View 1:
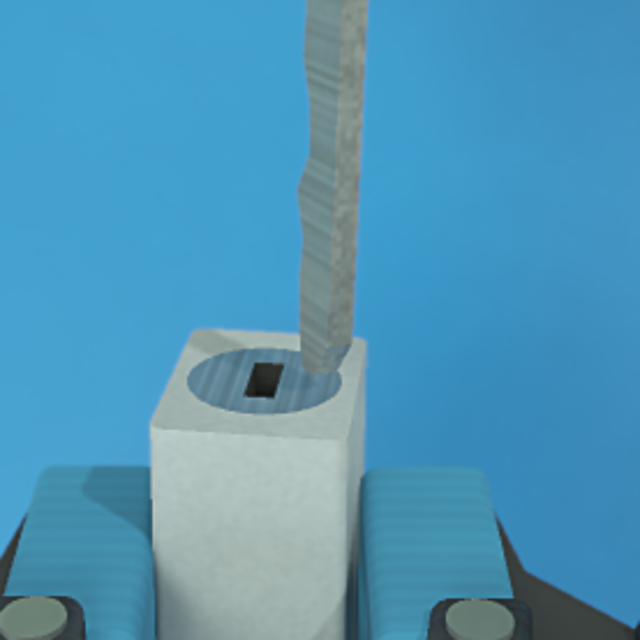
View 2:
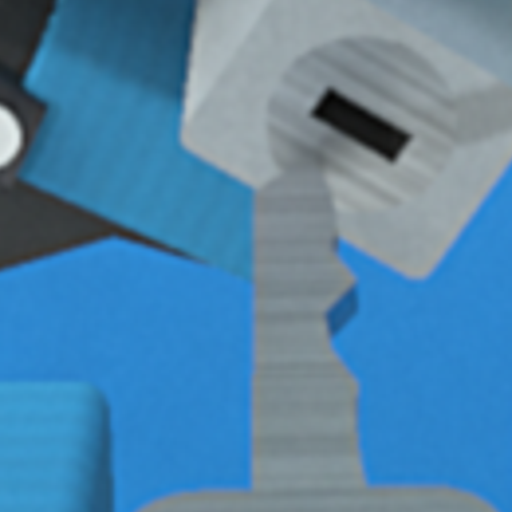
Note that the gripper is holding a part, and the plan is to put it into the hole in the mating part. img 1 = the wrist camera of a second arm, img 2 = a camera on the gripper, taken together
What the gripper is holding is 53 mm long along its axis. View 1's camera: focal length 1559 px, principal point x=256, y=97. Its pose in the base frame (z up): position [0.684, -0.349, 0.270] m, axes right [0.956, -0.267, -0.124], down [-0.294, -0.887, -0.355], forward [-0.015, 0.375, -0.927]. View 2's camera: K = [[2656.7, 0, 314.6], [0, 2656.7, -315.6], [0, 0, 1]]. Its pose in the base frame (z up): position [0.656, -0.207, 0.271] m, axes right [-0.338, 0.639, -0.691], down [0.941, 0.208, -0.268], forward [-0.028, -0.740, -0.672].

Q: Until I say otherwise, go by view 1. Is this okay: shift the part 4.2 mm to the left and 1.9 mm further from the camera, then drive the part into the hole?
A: Not yet. Swing the part's tail end 2 deg nearer to the camera, pivoting on its tip. Turn it 33 deg clockwise, as seen from its tail end. Then make that move, and slide it straight in.
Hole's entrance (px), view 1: x=264, y=380
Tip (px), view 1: x=319, y=368
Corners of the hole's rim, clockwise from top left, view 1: x=254, y=362, x=285, y=364, x=274, y=399, x=242, y=397
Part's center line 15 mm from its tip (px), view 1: x=327, y=179
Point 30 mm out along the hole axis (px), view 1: x=264, y=1
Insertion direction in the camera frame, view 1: [0.00, 0.97, 0.25]
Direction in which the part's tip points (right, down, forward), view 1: [-0.03, 0.98, 0.21]
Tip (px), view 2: x=304, y=181
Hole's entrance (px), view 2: x=361, y=125
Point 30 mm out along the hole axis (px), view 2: x=365, y=375
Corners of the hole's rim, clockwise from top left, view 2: x=328, y=84, x=414, y=135, x=393, y=164, x=307, y=114
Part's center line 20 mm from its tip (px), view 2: x=308, y=360
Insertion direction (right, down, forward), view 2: [0.01, -0.27, 0.96]
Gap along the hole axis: 1.9 mm
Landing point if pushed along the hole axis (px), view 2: x=304, y=168
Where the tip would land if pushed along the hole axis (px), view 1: x=319, y=391
